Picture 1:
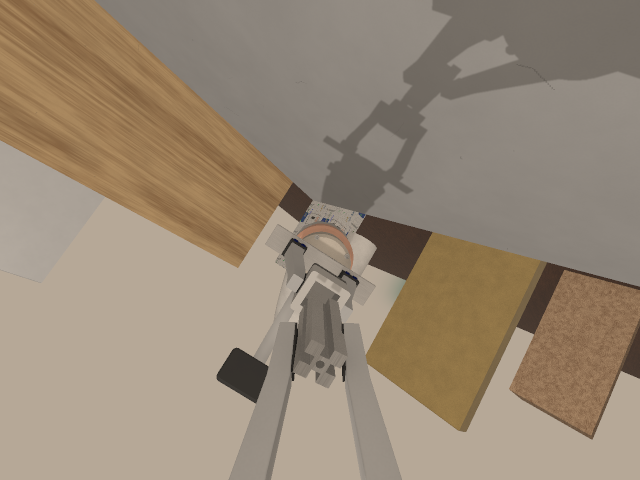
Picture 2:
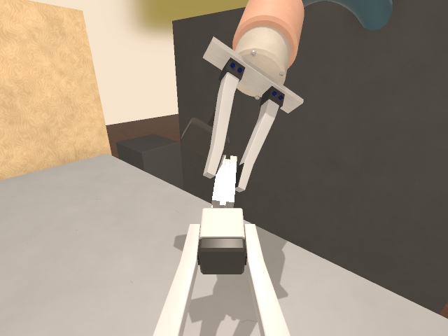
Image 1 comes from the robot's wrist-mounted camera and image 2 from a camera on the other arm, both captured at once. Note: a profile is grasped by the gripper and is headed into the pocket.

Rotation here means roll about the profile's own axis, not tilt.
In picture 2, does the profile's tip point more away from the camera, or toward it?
Toward
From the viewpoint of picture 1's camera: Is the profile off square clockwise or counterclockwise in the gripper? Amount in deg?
27 degrees clockwise
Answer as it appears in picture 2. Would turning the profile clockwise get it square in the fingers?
Yes
